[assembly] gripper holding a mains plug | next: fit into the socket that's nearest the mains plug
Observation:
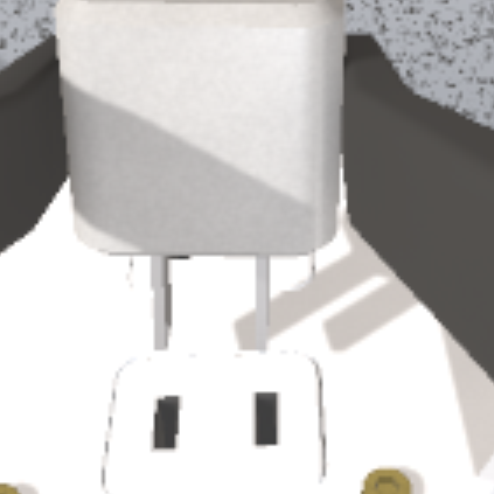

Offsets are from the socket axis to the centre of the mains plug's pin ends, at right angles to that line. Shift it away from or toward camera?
Toward
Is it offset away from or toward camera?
Away
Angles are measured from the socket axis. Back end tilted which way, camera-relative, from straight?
Away from the camera.
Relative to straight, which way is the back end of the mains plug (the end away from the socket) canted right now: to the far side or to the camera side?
Far side
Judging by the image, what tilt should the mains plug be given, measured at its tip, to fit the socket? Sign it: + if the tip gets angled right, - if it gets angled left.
2.8°
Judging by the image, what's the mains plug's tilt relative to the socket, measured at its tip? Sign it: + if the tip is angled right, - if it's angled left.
-2.8°
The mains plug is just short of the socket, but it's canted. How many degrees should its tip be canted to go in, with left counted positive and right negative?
-2.8°
